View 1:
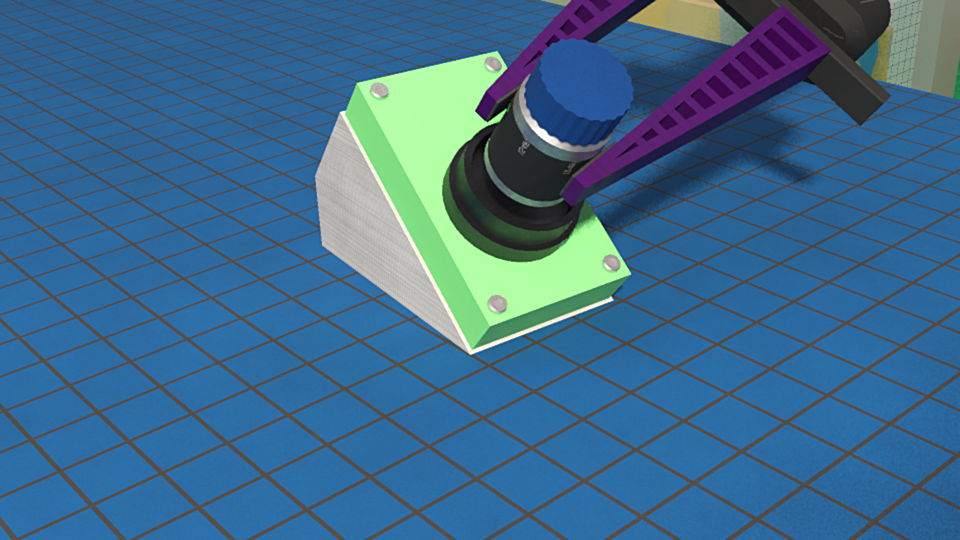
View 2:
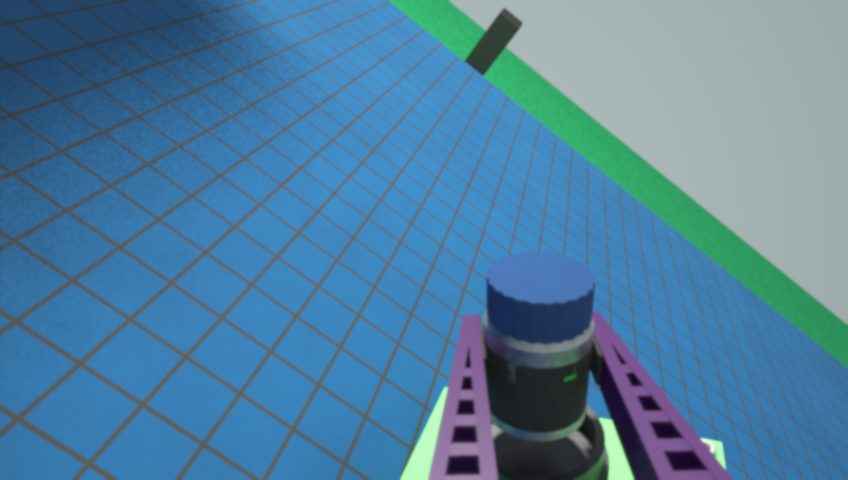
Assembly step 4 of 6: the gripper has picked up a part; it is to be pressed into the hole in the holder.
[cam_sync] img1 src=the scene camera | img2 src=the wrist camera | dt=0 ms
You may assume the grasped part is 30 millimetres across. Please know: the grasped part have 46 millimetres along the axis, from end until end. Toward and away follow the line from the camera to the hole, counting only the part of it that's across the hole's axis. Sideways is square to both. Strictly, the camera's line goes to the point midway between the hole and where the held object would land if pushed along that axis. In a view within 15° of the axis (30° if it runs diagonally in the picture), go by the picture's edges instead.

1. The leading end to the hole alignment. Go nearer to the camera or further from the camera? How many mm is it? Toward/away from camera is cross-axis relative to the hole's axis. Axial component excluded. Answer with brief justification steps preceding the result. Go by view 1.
View 1: leading end at (527, 168), hole at (525, 174)
View 2: leading end at (533, 408), hole at (533, 427)
Let g be the gap along the axis, d the offset away from view 1's camera, and s the offset to the right in view 1
s ≈ -0.5 mm
In view 1 it looks 1.8 mm out along the axis: 0.65 g + 0.76 d = 1.8
In view 2 it looks 5.4 mm out along the axis: 0.73 g - 0.62 d - 0.29 s = 5.4
Solving: g = 5.3 mm, d = -2.2 mm
Final answer: Further, 2.2 mm
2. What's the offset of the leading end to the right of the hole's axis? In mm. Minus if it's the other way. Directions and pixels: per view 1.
-0.5
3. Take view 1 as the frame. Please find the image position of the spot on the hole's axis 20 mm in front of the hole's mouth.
(549, 138)
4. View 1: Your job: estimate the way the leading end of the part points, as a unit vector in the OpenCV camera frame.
[-0.33, 0.47, 0.82]
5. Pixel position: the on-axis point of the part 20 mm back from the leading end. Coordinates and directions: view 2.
(536, 354)
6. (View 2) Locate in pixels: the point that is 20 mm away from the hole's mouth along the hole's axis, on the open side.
(536, 374)
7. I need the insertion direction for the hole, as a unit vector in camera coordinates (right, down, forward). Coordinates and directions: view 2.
[0.03, 0.91, 0.42]
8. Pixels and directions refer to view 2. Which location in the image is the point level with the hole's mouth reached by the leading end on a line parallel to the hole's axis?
(532, 422)
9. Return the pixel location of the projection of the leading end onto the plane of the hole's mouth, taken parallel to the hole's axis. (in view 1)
(521, 178)
